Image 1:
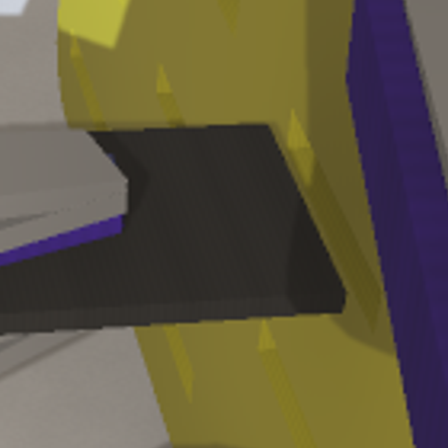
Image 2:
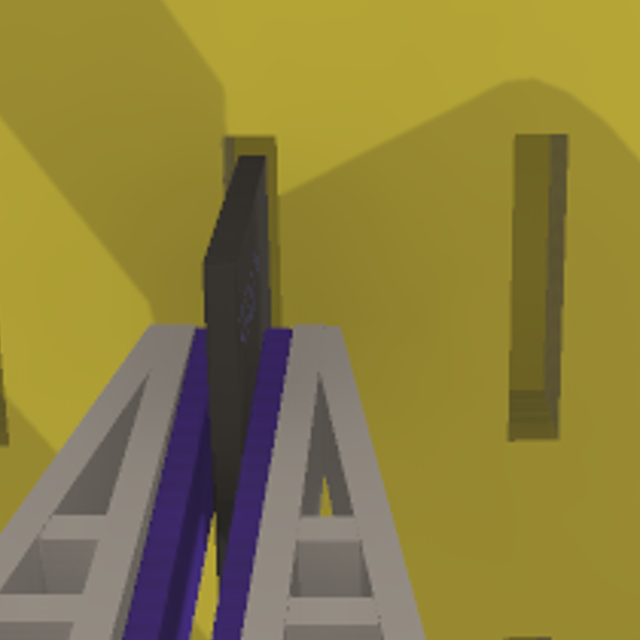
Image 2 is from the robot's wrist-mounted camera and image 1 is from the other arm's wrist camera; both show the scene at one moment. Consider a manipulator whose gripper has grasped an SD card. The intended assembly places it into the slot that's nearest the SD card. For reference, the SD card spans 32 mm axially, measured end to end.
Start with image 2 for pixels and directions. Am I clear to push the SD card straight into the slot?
Yes. It's lined up and straight, so push it straight in.
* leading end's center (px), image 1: (304, 212)
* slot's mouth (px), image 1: (330, 215)
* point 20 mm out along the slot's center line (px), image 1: (96, 229)
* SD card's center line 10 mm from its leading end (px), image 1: (187, 219)
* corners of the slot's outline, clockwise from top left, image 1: (292, 108), (381, 292), (374, 335), (286, 148)
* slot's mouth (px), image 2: (254, 294)
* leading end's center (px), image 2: (258, 302)
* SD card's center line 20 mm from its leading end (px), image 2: (240, 386)
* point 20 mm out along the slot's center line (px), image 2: (237, 375)
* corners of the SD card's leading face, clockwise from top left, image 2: (239, 154), (266, 154), (275, 440), (250, 441)
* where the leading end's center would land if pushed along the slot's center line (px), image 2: (259, 294)
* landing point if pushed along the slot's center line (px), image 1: (331, 211)
